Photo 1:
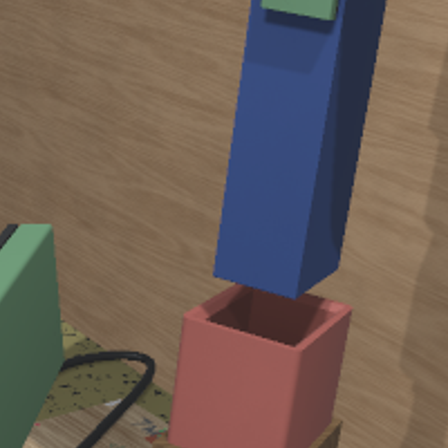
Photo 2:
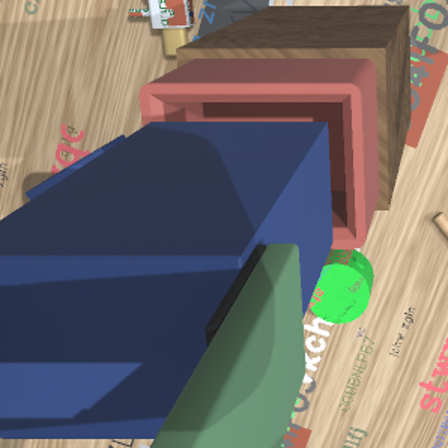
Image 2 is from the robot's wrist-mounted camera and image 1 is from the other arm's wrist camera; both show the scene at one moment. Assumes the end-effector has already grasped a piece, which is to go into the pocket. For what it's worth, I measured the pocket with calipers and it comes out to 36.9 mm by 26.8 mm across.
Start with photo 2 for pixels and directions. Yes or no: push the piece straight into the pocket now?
Yes. It's lined up and straight, so slide it straight in.

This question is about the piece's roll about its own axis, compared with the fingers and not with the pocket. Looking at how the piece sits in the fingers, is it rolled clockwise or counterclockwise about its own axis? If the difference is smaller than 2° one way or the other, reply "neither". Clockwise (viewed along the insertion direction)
neither

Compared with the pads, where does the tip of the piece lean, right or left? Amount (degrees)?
0°
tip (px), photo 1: (277, 273)
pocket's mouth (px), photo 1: (271, 311)
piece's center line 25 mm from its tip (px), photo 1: (291, 186)
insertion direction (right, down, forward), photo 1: [-0.15, 0.93, 0.32]
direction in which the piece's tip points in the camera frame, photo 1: [-0.15, 0.93, 0.32]
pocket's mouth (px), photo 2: (255, 168)
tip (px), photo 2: (244, 182)
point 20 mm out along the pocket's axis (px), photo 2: (234, 194)
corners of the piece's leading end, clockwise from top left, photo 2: (151, 121), (327, 121), (333, 240), (164, 240)
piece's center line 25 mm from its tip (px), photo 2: (214, 218)
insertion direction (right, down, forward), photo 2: [0.02, -0.37, 0.93]
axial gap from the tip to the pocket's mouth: 11.3 mm
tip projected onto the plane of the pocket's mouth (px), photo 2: (255, 168)
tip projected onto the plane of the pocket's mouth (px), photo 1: (271, 311)

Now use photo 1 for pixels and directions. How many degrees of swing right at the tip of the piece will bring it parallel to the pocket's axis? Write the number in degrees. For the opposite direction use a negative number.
0
